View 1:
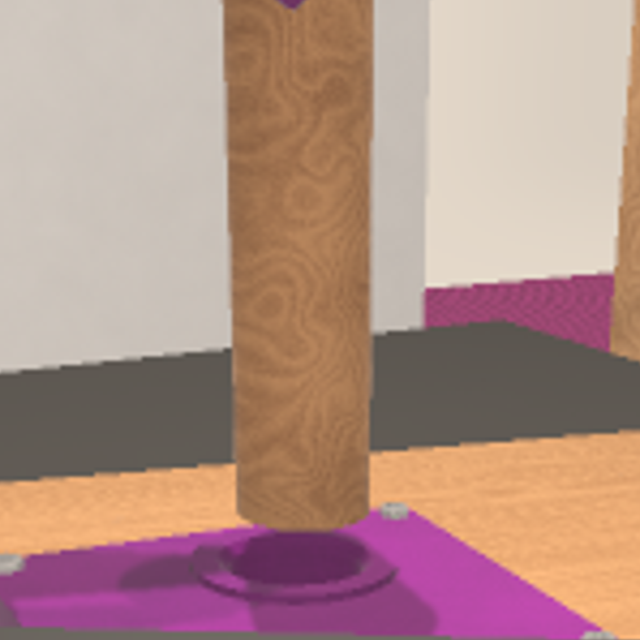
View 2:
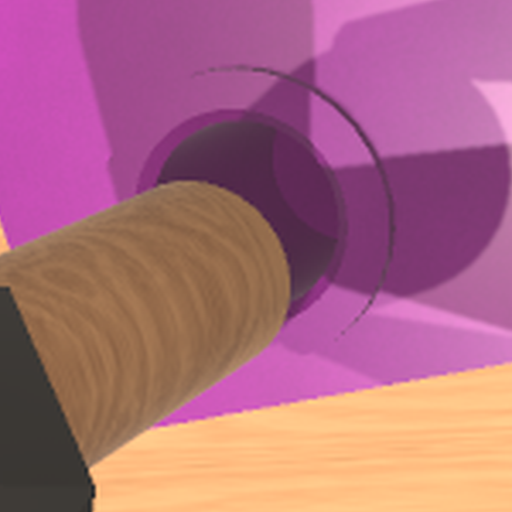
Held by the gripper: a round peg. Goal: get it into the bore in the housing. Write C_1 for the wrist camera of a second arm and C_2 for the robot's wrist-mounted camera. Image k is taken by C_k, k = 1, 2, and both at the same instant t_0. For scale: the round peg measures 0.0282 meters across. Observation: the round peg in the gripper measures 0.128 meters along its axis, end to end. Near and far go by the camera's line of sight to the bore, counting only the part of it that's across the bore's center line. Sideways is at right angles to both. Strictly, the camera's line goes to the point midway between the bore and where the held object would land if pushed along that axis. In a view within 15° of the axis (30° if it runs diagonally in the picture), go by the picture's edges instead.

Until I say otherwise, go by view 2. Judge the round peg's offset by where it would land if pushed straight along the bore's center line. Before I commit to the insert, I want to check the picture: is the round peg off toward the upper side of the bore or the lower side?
It's off toward the lower side in the picture.

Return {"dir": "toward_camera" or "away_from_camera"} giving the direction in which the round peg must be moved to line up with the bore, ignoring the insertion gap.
{"dir": "toward_camera"}

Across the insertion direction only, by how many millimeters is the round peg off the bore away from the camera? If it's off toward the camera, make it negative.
+5.5 mm

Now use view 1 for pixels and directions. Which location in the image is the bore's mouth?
(295, 558)

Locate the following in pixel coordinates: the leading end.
(303, 509)

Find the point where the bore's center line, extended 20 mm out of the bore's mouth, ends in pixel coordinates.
(294, 467)

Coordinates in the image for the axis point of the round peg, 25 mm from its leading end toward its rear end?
(302, 395)

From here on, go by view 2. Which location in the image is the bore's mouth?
(235, 220)

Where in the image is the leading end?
(194, 277)

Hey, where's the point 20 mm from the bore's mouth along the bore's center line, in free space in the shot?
(170, 252)

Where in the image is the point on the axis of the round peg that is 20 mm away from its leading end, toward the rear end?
(125, 314)

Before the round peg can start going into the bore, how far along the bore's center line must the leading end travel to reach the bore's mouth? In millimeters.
8.6 mm

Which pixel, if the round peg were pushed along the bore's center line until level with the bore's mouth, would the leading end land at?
(220, 263)

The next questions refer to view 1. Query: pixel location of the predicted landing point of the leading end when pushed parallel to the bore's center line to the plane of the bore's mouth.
(303, 547)

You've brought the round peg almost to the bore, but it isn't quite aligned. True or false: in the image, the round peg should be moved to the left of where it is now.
True

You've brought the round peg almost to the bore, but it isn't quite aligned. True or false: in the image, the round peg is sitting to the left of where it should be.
False
